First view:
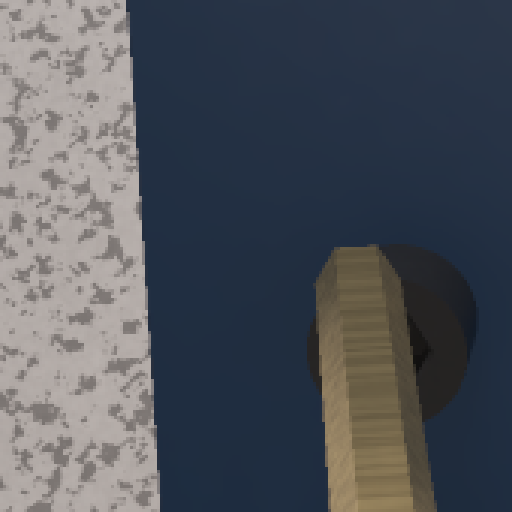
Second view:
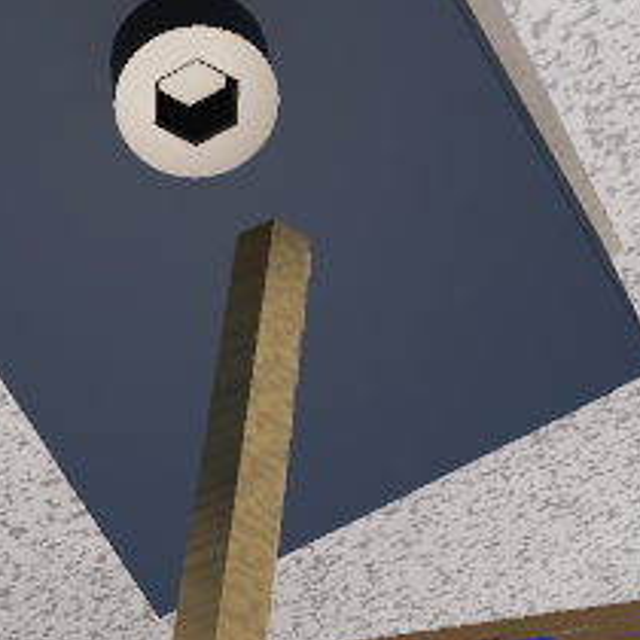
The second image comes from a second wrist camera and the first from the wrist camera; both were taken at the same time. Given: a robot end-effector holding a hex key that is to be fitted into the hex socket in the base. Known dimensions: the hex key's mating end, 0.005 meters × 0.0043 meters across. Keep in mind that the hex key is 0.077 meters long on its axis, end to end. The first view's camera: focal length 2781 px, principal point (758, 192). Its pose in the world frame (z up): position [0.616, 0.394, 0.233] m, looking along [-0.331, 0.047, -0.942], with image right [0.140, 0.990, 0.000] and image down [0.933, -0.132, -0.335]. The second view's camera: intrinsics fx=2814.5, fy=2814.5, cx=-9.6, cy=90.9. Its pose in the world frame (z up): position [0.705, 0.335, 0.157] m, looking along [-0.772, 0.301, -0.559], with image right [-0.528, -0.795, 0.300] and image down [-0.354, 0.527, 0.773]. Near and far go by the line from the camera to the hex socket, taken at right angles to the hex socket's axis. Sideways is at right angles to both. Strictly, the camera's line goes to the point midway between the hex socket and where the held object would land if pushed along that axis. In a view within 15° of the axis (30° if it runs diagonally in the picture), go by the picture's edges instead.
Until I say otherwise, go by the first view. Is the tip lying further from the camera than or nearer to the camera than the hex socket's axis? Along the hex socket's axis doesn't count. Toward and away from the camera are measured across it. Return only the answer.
nearer
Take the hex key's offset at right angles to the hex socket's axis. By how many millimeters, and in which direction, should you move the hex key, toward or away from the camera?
6.8 mm away from the camera
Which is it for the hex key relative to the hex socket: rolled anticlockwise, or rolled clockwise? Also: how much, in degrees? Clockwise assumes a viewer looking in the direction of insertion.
0 degrees
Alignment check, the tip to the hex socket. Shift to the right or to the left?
right
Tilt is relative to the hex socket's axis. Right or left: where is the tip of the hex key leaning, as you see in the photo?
left
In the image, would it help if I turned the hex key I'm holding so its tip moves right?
Yes
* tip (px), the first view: (357, 279)
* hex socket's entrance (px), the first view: (386, 353)
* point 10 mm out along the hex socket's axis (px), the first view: (365, 410)
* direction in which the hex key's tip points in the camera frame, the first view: [-0.17, -0.30, 0.94]
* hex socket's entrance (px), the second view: (196, 102)
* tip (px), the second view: (273, 252)
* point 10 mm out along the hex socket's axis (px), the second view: (208, 168)
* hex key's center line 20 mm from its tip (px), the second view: (248, 435)
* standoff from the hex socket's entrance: 8.1 mm
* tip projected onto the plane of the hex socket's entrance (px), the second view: (261, 196)
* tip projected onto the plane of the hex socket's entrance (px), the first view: (375, 238)
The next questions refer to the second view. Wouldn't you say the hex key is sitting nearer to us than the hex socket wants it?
No
